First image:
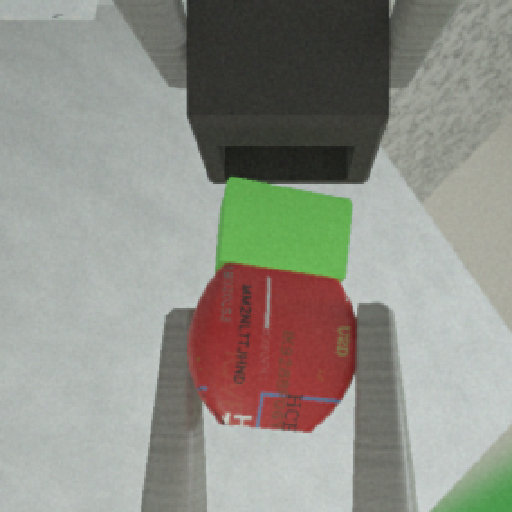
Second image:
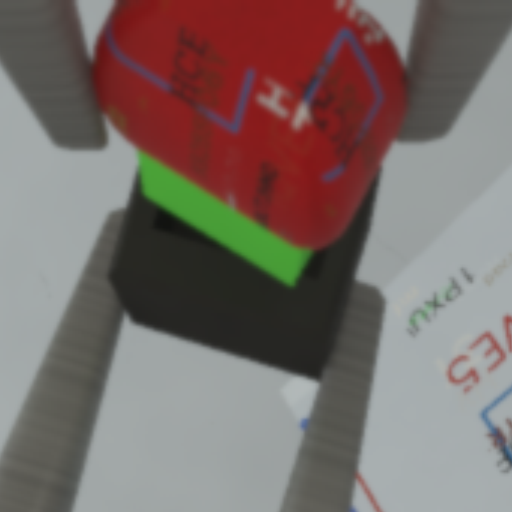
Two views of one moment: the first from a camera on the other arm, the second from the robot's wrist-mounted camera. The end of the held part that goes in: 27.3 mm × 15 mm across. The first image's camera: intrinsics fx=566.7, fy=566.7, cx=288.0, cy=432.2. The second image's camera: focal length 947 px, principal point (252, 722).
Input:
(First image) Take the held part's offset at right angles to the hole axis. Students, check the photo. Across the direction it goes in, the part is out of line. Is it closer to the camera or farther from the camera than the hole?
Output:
Closer
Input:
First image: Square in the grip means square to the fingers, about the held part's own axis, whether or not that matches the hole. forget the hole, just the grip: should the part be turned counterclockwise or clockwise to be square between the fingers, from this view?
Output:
counterclockwise
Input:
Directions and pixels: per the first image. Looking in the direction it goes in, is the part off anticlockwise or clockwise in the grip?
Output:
clockwise
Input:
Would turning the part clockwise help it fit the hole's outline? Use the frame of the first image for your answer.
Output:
No.
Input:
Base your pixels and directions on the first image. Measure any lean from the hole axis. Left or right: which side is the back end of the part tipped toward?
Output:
Left
